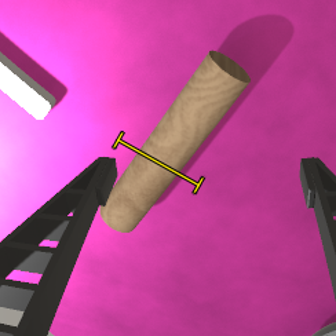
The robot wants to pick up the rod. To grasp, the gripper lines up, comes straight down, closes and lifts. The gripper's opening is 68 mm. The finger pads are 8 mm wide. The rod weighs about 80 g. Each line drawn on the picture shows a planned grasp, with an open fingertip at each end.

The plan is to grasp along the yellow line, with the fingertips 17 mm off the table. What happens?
It's held firmly, and lifts cleanly.
